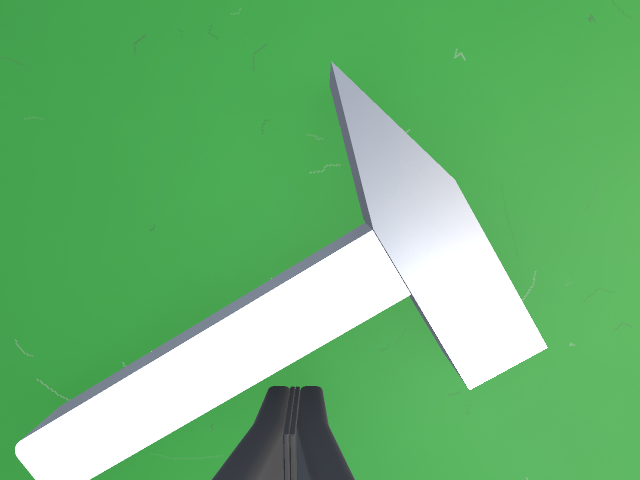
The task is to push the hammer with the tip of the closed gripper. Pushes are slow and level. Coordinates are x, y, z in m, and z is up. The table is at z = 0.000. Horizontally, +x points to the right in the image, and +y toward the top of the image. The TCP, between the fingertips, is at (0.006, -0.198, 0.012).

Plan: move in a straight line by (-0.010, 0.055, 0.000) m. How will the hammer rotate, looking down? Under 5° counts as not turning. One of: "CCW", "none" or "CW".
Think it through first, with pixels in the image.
The push goes from (295, 416) to (266, 269).
In the image, it goes mostly up.
The center of mass is at (410, 256).
The push's line passes left of the center of mass.
Pushing up, left of the center of mass, turns it clockwise.
Answer: CW

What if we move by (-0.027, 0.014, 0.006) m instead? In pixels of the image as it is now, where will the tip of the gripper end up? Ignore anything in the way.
(216, 390)

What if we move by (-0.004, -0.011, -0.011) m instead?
(287, 424)
